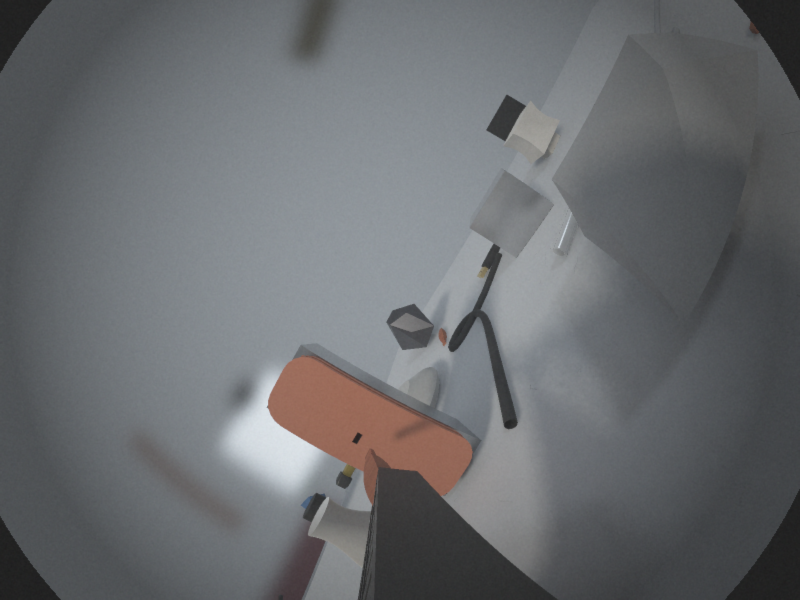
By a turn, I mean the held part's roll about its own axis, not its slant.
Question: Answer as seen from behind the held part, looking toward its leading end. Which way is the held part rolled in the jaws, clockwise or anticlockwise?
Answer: Clockwise
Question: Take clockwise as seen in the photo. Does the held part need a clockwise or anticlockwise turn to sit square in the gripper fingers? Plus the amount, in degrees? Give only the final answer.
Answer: Anticlockwise, 19.7 deg
